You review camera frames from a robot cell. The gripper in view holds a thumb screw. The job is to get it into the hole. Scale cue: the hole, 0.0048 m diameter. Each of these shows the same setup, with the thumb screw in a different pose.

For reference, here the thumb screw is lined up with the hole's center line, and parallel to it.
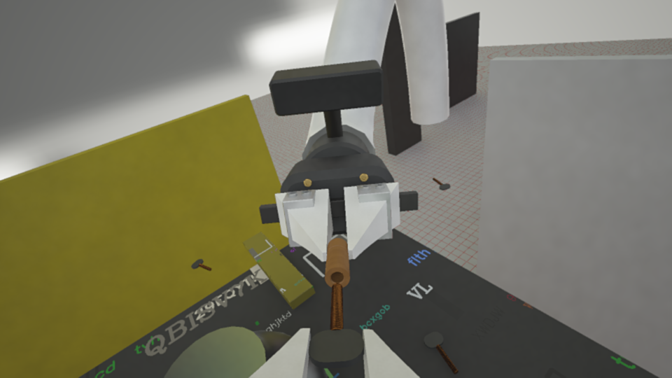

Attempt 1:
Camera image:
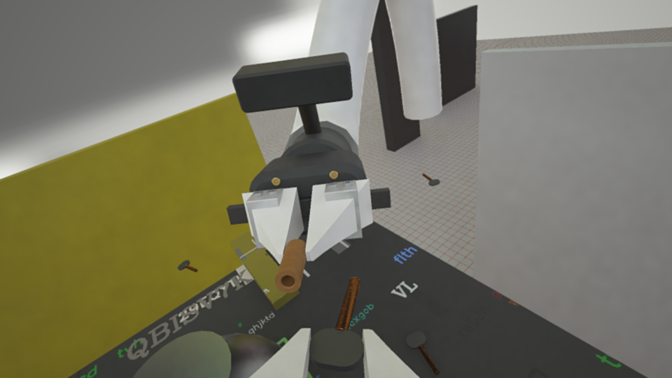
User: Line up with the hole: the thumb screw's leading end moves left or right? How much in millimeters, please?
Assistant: Left, 23.6 mm
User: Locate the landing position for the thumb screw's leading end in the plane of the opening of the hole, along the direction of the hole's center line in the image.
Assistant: [355, 279]

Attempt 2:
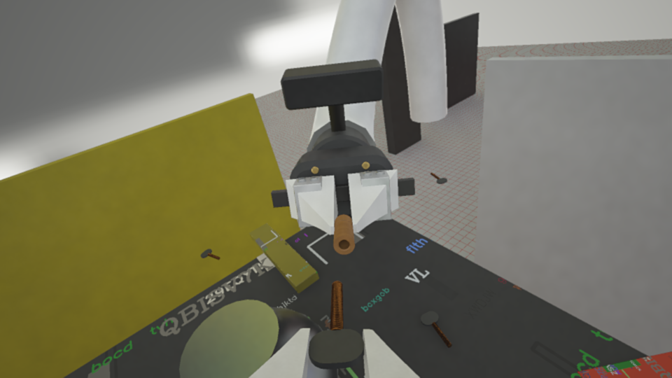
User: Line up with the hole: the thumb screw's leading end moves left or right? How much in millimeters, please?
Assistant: Right, 2.8 mm
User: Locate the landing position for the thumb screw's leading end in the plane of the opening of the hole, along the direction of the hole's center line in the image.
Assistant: [337, 248]
